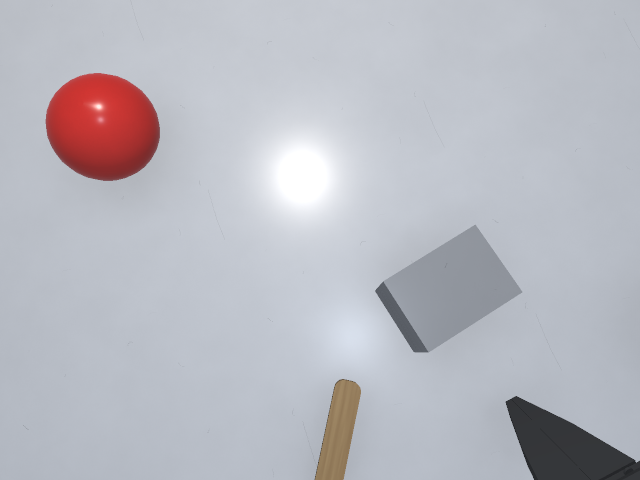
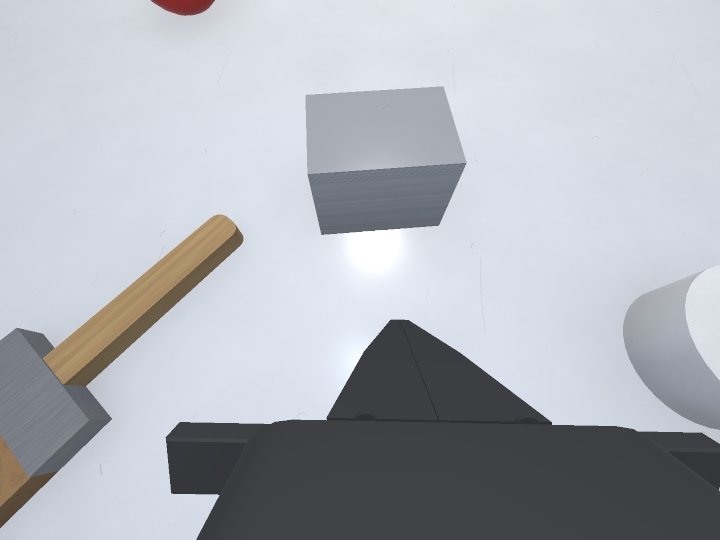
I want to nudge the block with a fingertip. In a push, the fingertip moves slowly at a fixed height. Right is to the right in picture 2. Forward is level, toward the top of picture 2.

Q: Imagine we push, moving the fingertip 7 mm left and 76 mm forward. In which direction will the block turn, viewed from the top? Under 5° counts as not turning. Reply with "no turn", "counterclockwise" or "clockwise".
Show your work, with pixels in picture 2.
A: The push goes from (398, 332) to (380, 203).
In picture 2, it goes mostly up.
The center of mass is at (378, 166). Projected to the push's height, it's at (376, 187).
The push's line passes through the center of mass.
Pushing up, through the center of mass, slides it with almost no turn.
Answer: no turn
